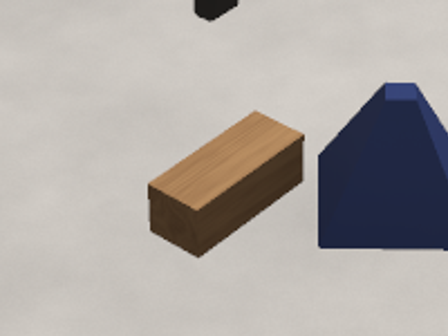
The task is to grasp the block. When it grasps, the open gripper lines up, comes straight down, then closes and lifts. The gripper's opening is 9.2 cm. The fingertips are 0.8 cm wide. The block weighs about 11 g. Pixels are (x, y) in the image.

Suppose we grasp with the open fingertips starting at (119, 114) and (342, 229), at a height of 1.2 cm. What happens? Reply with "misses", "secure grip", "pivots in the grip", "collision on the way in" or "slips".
secure grip
